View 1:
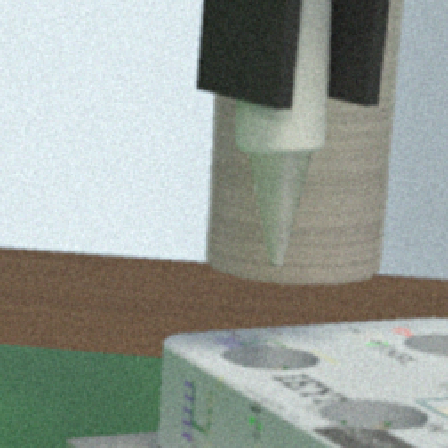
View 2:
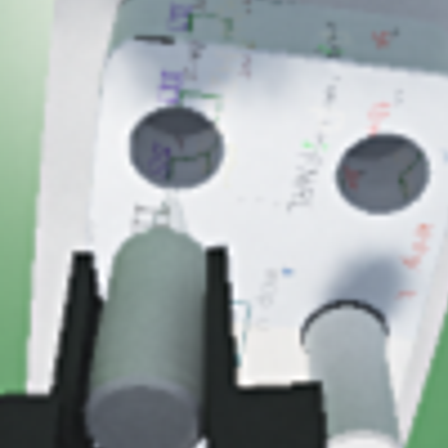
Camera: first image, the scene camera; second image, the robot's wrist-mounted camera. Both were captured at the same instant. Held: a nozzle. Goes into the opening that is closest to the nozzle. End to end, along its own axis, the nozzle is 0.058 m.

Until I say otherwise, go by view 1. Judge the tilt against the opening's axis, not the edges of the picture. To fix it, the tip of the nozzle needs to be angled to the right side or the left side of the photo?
It needs to be angled to the left side.
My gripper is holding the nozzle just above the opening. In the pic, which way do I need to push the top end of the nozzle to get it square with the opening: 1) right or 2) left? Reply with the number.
1
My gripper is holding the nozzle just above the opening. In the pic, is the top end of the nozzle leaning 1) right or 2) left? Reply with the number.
2
